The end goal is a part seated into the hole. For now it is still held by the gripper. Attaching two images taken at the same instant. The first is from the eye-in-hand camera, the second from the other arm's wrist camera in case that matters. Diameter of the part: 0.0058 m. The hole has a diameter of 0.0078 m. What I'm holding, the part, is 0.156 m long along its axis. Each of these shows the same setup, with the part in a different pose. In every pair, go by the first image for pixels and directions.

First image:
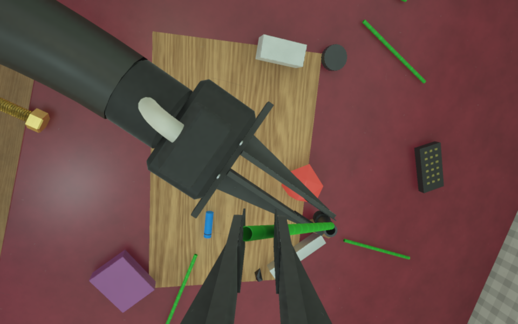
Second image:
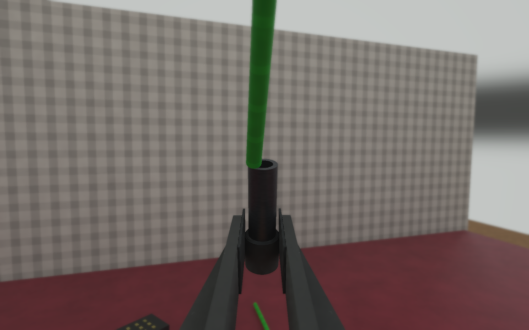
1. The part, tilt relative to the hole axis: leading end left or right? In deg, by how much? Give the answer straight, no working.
Right, 24°
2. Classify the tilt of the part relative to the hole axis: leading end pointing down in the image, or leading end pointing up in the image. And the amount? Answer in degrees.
Down, 12°
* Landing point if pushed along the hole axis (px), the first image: [330, 225]
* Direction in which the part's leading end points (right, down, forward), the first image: [0.41, 0.16, 0.90]

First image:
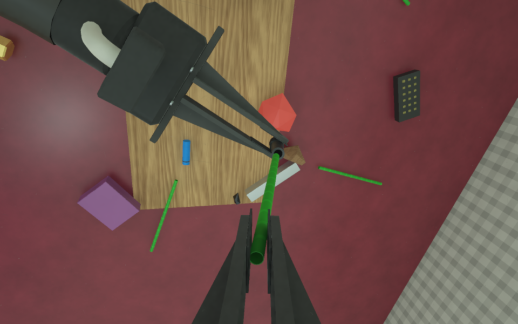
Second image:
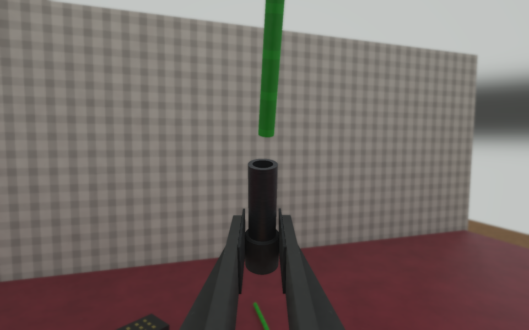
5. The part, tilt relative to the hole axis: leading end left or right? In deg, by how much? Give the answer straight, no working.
Right, 5°
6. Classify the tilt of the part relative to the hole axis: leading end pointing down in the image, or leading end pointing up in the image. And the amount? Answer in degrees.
0°
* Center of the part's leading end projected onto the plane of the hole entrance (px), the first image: [275, 153]
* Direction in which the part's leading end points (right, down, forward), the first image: [0.10, -0.26, 0.96]

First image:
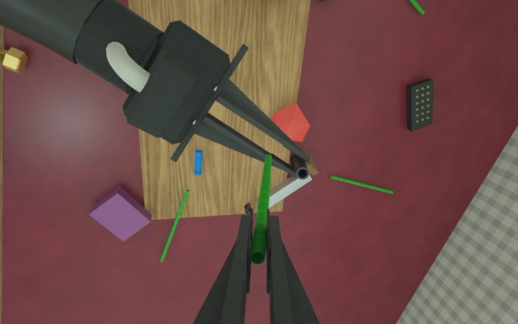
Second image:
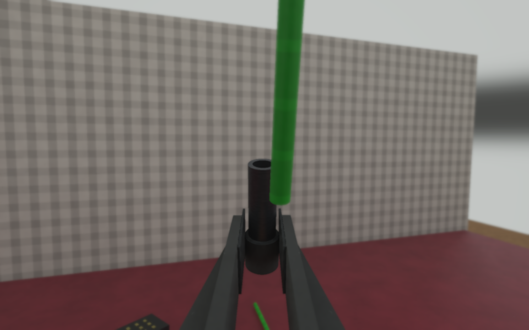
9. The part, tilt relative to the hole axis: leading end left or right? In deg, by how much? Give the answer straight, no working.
Right, 2°
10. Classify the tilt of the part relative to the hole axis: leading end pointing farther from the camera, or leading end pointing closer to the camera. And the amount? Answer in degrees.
Farther, 1°
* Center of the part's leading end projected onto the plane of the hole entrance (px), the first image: [268, 156]
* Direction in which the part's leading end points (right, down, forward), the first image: [0.06, -0.25, 0.97]

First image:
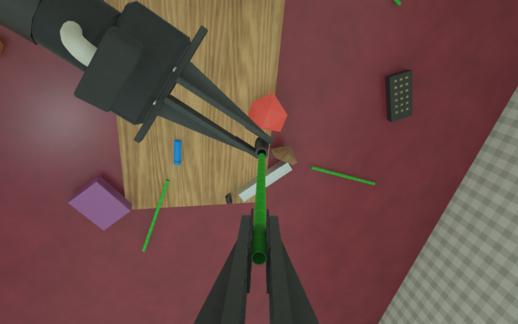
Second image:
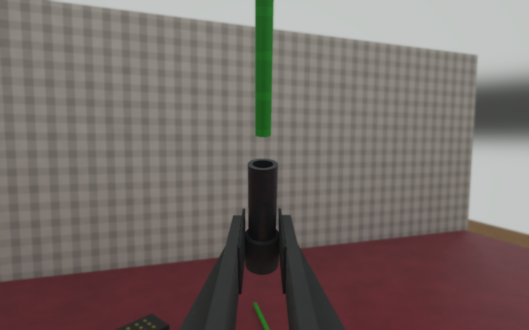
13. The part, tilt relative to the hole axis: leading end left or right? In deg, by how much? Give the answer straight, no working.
0°
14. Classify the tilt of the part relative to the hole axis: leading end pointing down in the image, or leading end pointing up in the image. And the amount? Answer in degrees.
0°
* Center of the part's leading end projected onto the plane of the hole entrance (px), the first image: [261, 153]
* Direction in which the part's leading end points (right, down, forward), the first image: [0.01, -0.26, 0.97]

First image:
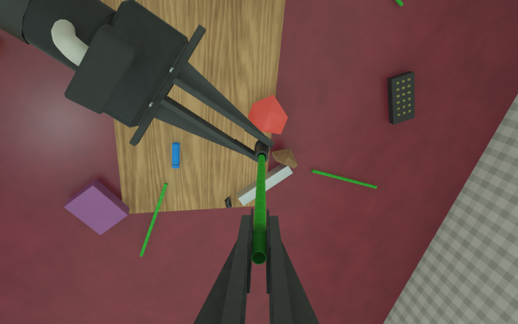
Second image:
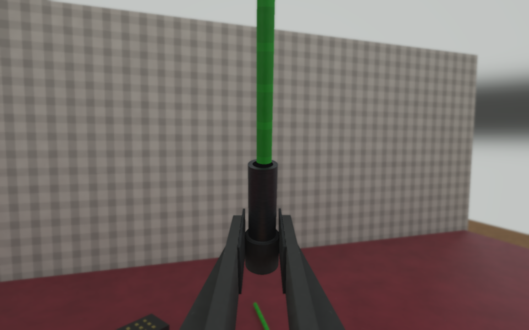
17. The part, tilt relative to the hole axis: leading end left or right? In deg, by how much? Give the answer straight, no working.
0°
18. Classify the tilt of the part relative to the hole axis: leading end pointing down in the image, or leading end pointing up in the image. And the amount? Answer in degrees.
0°
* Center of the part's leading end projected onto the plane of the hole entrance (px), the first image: [261, 157]
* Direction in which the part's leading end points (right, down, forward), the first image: [0.01, -0.25, 0.97]

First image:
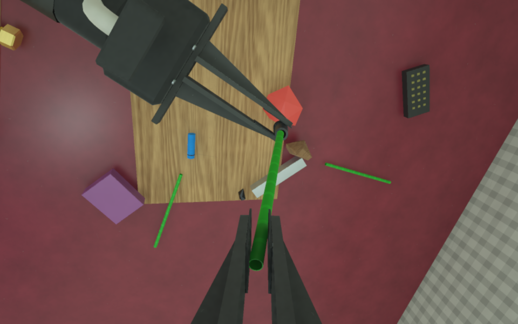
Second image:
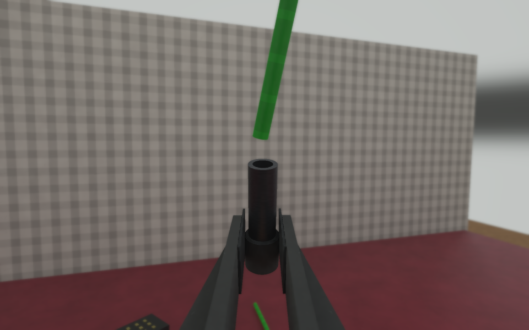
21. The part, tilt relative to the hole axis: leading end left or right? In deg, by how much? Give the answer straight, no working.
Right, 5°
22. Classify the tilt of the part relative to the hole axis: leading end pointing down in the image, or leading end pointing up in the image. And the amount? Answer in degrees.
Up, 10°
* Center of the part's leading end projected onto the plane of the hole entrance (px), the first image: [280, 131]
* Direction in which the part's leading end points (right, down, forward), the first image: [0.12, -0.40, 0.91]
